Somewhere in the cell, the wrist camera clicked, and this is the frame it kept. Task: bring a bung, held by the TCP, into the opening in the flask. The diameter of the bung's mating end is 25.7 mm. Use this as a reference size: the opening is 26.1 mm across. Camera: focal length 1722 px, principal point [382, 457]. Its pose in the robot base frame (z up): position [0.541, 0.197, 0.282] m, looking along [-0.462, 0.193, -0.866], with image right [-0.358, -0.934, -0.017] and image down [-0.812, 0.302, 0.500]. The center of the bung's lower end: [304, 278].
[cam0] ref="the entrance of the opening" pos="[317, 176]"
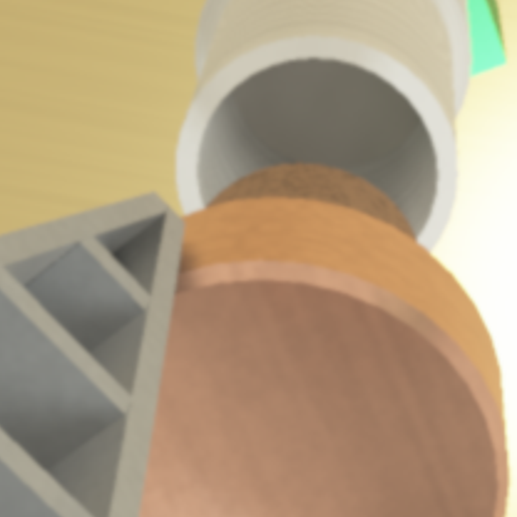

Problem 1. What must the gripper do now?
It's lined up and straight, so slide it straight in.
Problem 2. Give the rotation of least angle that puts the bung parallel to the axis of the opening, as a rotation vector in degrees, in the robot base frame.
[0, 0, 0]
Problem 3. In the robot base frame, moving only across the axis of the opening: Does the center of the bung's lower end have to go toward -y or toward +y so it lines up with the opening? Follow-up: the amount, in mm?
0 mm
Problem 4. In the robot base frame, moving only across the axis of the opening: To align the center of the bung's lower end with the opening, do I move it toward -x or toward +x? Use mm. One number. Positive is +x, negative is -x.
0
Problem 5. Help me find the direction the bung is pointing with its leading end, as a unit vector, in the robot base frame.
[0.00, -0.01, -1.00]
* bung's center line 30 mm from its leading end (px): [279, 433]
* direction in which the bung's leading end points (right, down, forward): [0.02, -0.50, 0.87]
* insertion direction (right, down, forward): [0.02, -0.50, 0.87]
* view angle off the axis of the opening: 21.0°
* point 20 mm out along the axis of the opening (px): [307, 249]
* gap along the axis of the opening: 27 mm
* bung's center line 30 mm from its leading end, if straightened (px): [282, 433]
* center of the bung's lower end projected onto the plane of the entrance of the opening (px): [317, 176]
